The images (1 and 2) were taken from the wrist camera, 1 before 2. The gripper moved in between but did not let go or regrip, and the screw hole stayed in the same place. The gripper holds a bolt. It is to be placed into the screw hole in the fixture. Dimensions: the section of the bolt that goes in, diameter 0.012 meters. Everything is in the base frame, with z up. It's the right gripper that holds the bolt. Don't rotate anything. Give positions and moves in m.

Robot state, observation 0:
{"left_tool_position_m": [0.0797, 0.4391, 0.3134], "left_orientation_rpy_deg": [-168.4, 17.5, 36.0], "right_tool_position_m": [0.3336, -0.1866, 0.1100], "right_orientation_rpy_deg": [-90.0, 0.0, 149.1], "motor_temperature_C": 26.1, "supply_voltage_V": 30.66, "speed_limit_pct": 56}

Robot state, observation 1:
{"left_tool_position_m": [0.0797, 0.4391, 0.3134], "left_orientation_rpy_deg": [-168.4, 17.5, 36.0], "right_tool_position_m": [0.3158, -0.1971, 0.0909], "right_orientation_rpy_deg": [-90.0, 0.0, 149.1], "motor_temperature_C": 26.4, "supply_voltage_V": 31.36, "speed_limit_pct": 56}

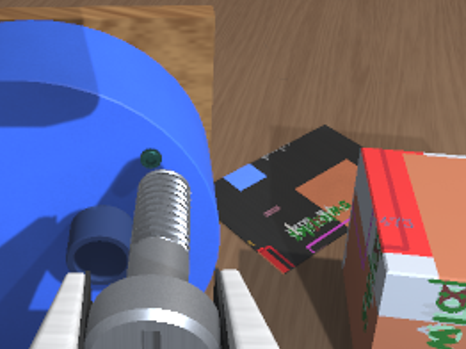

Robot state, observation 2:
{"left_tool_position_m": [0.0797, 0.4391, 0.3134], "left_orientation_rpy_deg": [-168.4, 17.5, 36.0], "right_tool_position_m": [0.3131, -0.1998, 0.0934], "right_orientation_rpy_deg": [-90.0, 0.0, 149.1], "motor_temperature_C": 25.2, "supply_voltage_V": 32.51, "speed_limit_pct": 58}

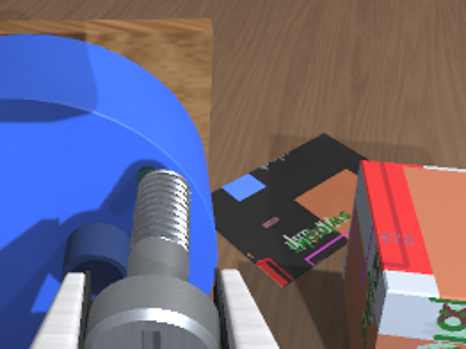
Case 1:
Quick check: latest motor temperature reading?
25.2 C

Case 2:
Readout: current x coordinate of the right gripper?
0.3131

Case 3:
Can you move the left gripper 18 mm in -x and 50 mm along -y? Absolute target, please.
[0.0617, 0.3891, 0.3134]
